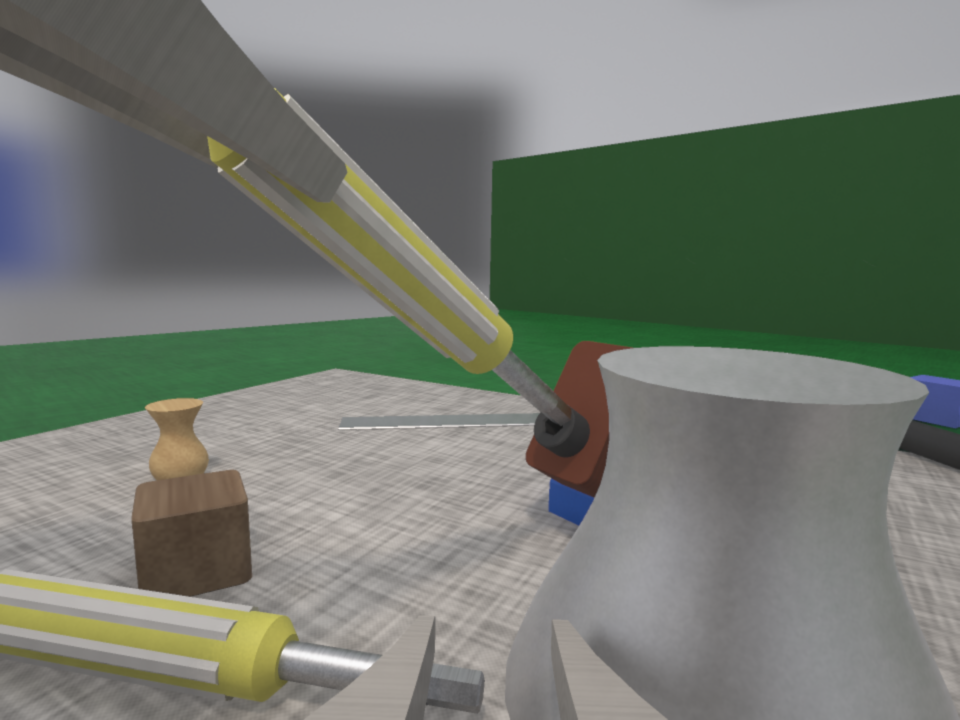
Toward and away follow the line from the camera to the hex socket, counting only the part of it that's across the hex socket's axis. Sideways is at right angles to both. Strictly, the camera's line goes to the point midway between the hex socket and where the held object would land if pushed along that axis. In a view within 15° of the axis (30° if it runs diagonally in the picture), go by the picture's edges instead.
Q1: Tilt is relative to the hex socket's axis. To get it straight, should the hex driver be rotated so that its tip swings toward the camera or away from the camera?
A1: Toward the camera
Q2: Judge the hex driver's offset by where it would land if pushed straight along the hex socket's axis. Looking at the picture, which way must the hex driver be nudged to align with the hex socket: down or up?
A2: Down
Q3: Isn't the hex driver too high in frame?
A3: Yes
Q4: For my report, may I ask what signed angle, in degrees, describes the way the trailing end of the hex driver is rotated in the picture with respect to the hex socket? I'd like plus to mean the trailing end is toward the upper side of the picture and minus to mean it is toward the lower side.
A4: +4°
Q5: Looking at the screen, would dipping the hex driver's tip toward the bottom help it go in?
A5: No
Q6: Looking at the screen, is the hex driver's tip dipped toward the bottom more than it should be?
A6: Yes
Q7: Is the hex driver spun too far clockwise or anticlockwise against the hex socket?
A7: clockwise
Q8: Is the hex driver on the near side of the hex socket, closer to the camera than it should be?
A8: Yes
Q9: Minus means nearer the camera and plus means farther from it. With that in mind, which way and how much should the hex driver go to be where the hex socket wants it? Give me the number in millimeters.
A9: +2.4 mm
